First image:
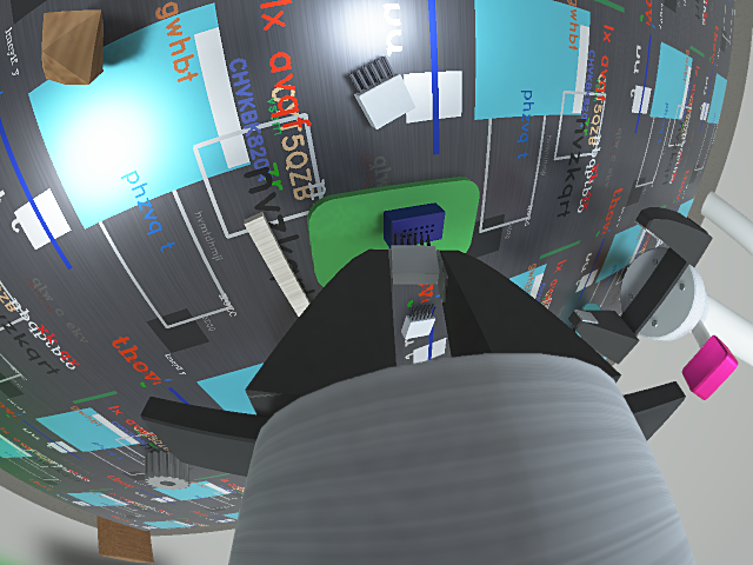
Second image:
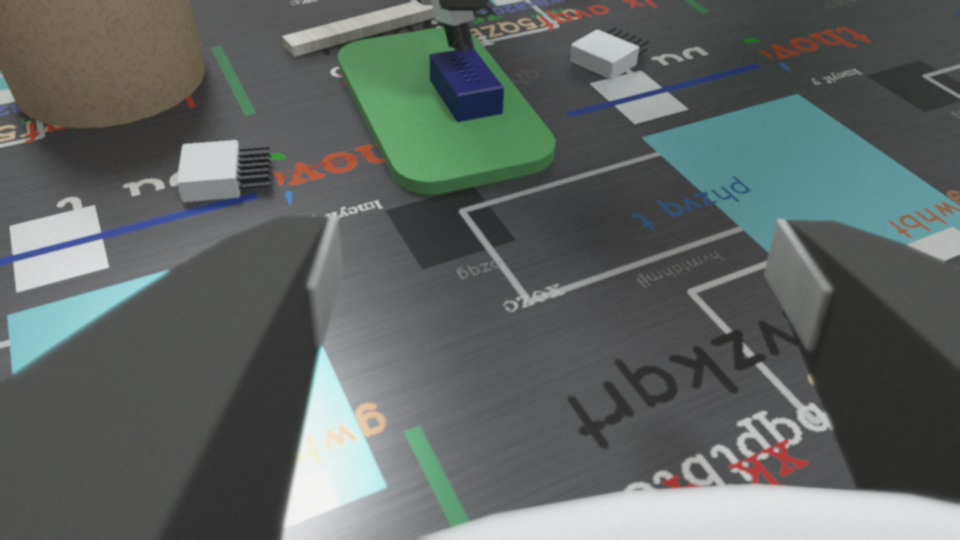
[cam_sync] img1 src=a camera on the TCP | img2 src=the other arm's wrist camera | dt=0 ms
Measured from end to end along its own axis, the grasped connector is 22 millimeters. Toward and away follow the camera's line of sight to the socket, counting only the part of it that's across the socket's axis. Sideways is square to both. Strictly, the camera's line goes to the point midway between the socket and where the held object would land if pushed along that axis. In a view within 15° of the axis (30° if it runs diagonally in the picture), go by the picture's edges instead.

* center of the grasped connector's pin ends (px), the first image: [411, 237]
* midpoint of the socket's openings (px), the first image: [418, 231]
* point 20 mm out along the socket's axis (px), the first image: [442, 259]
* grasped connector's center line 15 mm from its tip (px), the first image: [414, 265]
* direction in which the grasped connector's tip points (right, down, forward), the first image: [0.00, -0.74, 0.68]
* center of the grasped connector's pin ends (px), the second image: [461, 48]
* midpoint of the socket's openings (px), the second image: [465, 69]
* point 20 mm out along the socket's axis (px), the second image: [466, 0]
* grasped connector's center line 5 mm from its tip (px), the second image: [457, 30]
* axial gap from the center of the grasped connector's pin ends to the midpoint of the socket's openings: 3.8 mm
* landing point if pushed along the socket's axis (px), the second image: [461, 60]
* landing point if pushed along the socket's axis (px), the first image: [407, 232]
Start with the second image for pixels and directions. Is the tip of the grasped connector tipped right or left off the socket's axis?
right
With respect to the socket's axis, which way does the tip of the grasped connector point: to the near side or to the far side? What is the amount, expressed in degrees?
17° to the near side
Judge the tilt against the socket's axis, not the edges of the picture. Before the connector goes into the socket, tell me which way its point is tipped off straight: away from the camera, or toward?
Toward
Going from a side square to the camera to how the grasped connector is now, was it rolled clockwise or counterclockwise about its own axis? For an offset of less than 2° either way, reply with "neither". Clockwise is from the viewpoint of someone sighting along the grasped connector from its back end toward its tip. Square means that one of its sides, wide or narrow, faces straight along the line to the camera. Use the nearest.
counterclockwise
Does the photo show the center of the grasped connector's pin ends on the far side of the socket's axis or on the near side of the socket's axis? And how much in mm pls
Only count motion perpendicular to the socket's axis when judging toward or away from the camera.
4.9 mm to the far side
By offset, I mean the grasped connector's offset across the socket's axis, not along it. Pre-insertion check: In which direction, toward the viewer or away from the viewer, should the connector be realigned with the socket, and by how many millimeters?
Toward the viewer, 4.9 mm
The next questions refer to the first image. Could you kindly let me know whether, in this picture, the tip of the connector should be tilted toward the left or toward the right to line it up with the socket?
The tip should be tilted toward the left.
